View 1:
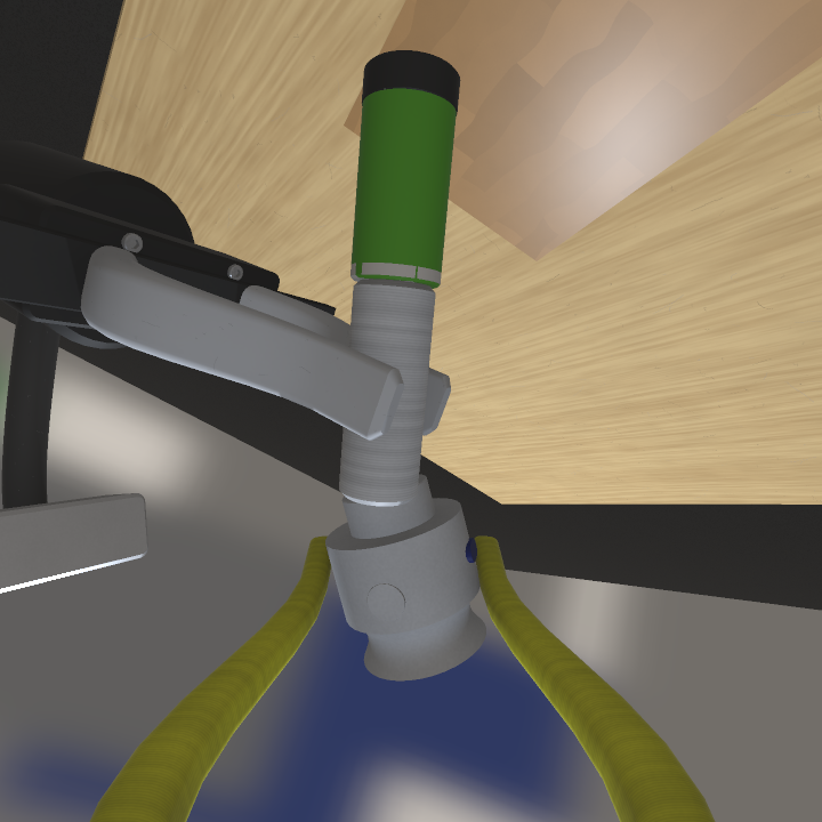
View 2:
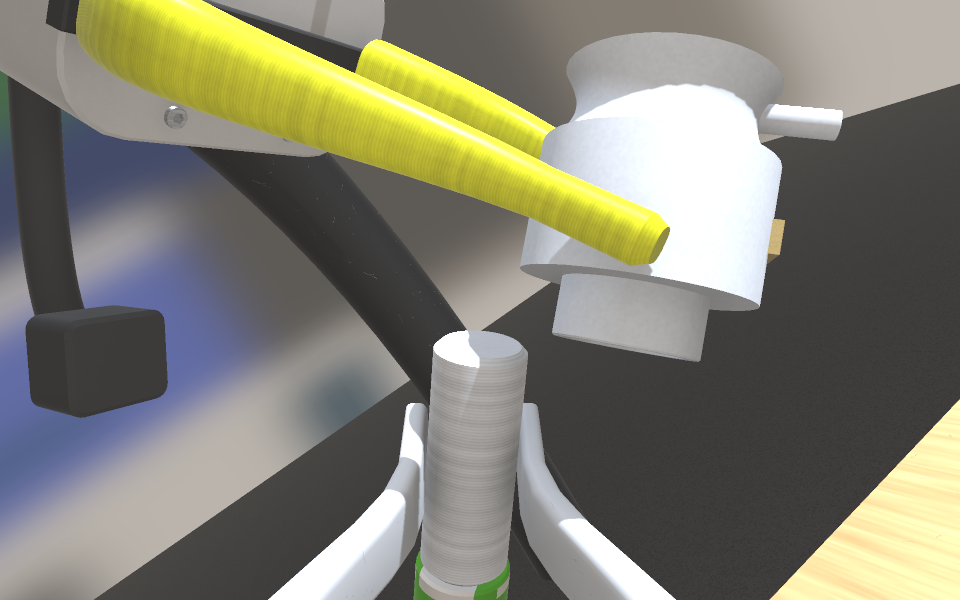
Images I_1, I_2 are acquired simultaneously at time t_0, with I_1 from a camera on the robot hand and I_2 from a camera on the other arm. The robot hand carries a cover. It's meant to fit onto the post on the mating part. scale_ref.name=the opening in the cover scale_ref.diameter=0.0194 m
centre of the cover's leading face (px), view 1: [384, 487]
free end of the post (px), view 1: [377, 495]
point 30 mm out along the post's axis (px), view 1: [367, 617]
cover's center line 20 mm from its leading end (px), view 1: [401, 554]
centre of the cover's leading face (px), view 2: [624, 348]
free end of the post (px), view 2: [481, 343]
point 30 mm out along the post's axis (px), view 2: [494, 184]
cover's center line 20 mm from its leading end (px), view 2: [644, 232]
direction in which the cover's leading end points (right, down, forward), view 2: [-0.19, 0.98, -0.07]
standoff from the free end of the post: 6 mm
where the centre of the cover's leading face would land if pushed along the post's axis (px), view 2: [619, 379]
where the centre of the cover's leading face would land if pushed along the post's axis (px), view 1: [385, 467]
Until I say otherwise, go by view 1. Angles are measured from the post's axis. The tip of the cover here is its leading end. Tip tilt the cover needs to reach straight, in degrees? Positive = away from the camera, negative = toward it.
-4°
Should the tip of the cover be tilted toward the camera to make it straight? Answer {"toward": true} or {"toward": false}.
{"toward": true}
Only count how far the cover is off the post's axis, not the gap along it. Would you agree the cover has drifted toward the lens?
No
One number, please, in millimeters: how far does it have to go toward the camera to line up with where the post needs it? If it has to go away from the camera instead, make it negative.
+27 mm
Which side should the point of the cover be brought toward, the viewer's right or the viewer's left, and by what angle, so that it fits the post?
The viewer's right, 19°
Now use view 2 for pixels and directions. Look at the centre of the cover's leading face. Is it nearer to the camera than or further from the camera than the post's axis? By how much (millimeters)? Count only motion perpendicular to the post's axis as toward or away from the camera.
10 mm nearer
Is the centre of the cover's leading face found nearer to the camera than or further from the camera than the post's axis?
nearer
